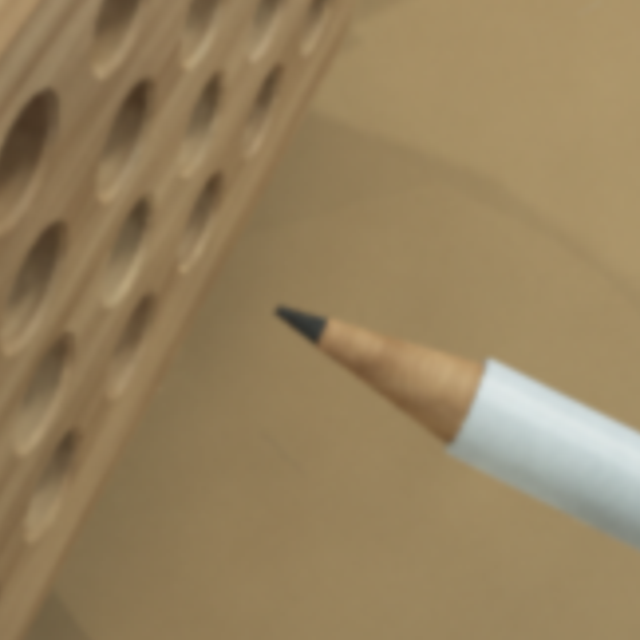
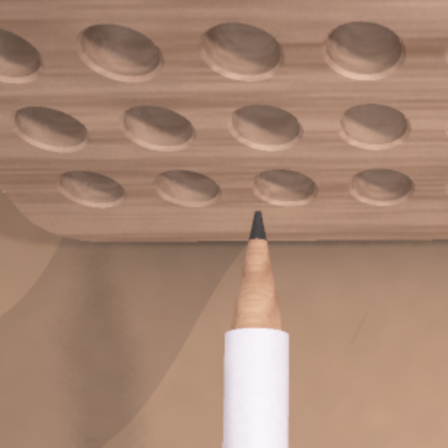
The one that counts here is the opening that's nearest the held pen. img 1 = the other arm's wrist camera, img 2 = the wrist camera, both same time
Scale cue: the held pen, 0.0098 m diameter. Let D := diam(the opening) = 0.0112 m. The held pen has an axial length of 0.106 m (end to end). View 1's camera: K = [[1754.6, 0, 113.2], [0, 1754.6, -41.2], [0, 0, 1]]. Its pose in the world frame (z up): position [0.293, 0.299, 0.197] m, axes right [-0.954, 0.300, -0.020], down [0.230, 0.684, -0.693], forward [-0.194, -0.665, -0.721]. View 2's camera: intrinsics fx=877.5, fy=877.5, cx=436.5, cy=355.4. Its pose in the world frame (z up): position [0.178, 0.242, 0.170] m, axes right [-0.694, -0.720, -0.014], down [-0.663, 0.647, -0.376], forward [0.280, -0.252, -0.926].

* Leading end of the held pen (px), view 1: [276, 309]
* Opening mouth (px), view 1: [129, 250]
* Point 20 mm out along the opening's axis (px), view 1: [314, 324]
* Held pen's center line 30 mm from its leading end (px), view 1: [561, 452]
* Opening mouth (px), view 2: [265, 128]
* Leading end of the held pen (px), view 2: [258, 211]
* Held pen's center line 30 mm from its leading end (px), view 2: [256, 397]
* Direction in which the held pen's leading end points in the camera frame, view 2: [-0.03, -0.98, 0.18]
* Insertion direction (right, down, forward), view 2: [0.00, -0.93, 0.38]
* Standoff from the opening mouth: 16 mm
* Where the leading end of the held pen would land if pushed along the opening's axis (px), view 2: [265, 128]
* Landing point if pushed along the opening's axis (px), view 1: [129, 250]
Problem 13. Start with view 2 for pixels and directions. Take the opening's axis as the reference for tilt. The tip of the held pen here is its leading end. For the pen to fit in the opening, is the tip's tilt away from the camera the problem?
No
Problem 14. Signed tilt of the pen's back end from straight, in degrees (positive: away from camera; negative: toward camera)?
+11°
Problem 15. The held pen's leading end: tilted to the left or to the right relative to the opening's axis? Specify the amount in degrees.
Left, 4°
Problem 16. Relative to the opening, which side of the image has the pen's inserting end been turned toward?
Left
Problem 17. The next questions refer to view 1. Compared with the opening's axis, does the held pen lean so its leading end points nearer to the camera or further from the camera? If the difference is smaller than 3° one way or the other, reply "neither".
Nearer
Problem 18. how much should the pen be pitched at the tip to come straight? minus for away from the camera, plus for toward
-11°
